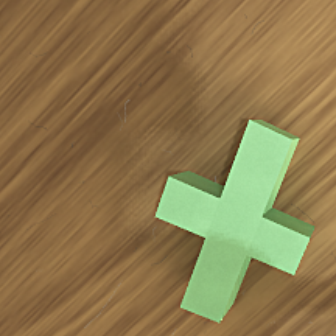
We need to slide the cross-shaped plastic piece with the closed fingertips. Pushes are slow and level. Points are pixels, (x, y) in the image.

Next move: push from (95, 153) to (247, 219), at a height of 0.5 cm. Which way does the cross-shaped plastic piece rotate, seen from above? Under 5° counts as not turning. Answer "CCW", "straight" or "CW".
straight
